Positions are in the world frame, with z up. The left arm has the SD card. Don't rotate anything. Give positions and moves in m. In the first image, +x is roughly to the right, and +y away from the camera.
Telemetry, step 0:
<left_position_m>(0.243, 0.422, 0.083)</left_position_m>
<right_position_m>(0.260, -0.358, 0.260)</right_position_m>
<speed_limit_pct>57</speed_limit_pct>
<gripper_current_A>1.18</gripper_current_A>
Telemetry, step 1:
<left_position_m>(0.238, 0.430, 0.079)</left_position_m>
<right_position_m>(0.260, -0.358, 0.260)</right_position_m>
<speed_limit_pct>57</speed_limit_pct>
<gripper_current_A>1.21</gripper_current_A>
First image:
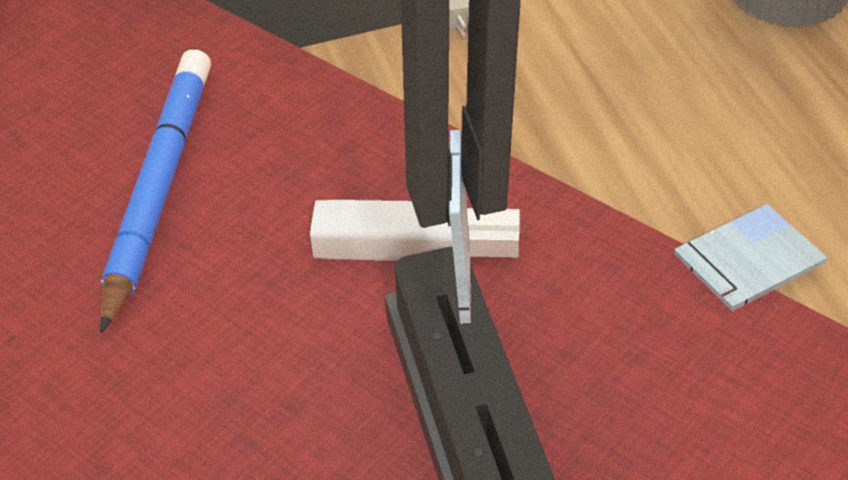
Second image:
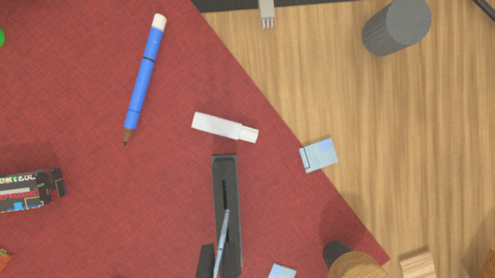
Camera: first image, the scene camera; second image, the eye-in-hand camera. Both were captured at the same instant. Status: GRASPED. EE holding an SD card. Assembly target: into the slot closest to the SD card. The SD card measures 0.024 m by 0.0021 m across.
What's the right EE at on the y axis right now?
-0.358 m
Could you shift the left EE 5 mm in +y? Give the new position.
(0.238, 0.435, 0.079)
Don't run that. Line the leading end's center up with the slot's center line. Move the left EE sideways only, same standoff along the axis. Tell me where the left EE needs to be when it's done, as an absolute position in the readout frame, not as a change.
(0.236, 0.440, 0.079)
